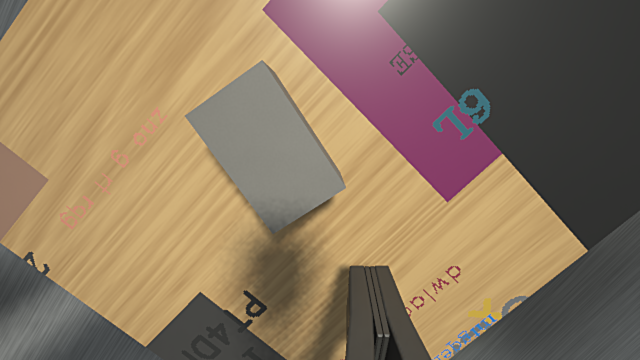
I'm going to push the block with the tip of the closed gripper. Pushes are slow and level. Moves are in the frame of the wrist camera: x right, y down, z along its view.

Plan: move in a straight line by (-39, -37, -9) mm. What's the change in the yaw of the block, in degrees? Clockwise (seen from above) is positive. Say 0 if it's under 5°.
29
